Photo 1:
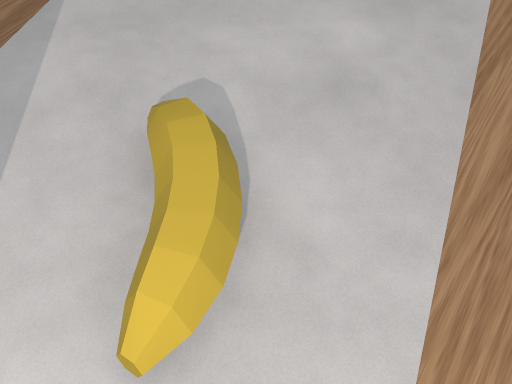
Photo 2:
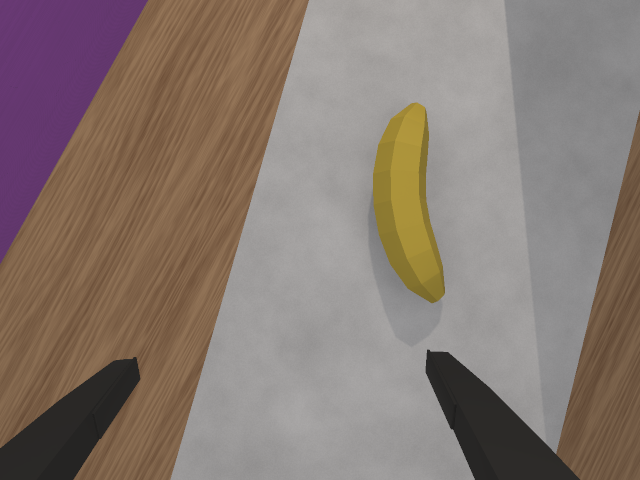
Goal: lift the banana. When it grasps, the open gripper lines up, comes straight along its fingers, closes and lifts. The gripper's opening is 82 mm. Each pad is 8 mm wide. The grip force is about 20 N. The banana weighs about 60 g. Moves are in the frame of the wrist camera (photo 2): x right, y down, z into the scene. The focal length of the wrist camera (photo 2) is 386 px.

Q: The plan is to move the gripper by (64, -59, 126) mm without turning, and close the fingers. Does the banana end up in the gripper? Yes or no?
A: Yes

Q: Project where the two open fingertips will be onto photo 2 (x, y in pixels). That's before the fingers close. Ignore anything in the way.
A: (340, 202) and (473, 199)

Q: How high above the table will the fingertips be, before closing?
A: 11 mm

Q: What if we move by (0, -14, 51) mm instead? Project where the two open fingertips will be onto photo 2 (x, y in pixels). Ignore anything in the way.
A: (196, 292) and (392, 288)

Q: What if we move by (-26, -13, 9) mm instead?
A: (66, 315) and (332, 309)

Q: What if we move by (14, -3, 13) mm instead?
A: (203, 346) and (460, 340)

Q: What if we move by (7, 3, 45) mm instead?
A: (209, 337) and (413, 332)

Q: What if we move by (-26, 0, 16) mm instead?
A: (81, 351) and (332, 345)

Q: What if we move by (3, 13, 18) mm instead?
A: (174, 390) and (421, 384)

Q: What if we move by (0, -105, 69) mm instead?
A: (208, 92) and (385, 89)

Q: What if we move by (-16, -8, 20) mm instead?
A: (118, 323) and (362, 317)
